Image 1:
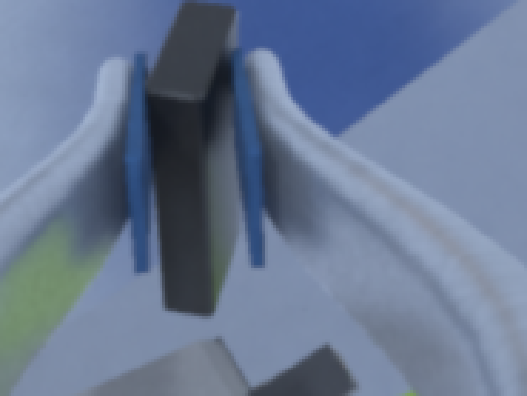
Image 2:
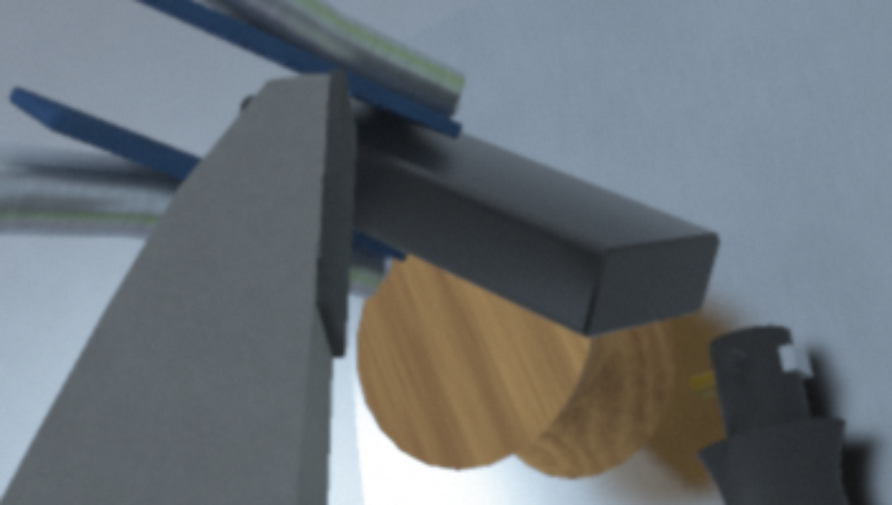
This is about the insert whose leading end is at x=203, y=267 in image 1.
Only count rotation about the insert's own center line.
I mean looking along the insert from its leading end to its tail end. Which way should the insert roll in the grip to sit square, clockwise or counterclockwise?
Clockwise
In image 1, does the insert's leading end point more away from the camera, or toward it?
Away
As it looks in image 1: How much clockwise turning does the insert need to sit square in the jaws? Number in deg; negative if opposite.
-17
